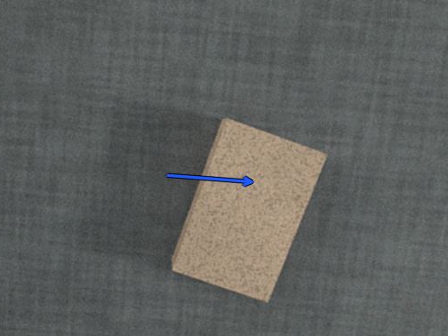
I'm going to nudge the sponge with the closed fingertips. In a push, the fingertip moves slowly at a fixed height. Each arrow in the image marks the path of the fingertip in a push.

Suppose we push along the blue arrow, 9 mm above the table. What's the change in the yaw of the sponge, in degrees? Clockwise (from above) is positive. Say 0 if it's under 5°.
27

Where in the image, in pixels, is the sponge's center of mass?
[244, 209]
